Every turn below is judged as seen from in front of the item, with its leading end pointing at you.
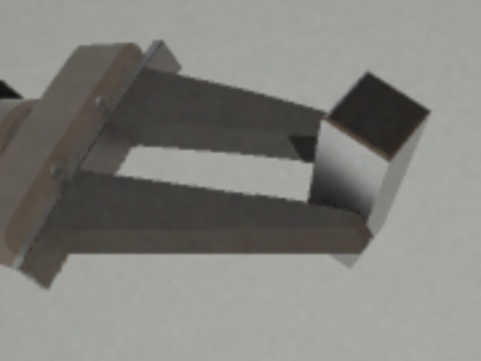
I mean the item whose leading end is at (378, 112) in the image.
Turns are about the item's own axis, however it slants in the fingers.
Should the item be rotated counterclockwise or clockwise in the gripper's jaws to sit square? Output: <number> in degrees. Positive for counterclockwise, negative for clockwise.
+12
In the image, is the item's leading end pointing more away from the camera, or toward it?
toward
